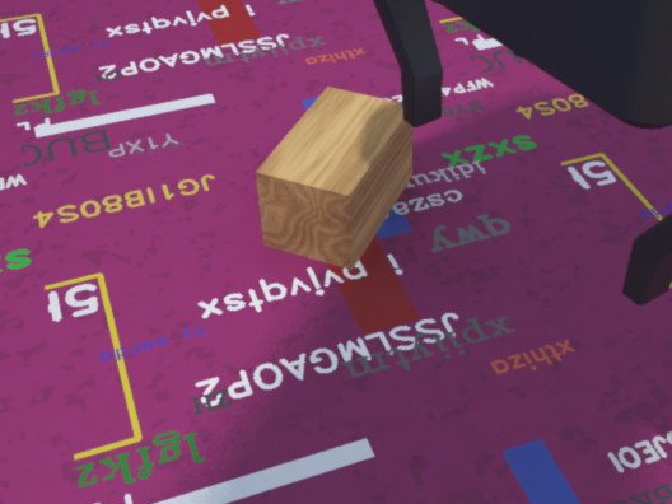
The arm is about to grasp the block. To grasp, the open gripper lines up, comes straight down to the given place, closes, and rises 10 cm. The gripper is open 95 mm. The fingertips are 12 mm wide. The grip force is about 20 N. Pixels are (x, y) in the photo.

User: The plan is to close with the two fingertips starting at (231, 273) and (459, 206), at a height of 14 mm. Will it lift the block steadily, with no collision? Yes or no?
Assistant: No
